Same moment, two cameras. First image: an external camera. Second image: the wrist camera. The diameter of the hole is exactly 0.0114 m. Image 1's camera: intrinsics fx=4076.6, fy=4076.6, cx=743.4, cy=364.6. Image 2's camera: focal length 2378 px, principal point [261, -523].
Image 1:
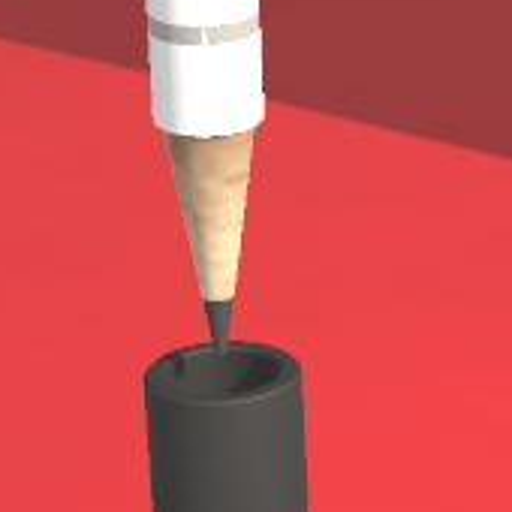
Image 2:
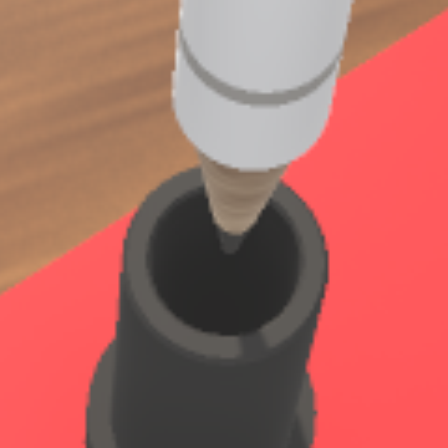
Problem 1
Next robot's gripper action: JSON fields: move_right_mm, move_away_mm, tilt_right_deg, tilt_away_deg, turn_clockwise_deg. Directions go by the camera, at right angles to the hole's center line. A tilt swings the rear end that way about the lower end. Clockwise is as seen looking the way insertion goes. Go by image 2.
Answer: {"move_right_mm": -0.1, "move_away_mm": -0.1, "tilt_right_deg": 0, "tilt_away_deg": 0, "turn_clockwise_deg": 0}
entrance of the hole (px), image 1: [222, 370]
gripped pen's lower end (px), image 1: [220, 352]
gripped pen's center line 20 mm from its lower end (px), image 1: [211, 165]
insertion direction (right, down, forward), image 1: [0.00, 0.92, 0.40]
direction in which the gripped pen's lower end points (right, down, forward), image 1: [0.00, 0.92, 0.40]
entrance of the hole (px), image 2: [225, 259]
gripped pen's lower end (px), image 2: [229, 247]
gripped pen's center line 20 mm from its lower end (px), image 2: [247, 128]
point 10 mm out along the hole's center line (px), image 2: [234, 203]
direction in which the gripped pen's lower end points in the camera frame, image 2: [-0.07, 0.65, 0.75]
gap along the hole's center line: 2 mm
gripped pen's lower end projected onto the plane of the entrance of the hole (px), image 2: [228, 257]
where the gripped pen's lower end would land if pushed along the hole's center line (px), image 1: [221, 370]
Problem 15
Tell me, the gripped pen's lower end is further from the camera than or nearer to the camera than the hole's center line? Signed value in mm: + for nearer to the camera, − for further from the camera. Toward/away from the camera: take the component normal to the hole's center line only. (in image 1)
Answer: 0
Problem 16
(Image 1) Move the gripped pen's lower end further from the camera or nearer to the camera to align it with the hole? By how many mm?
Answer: 0 mm
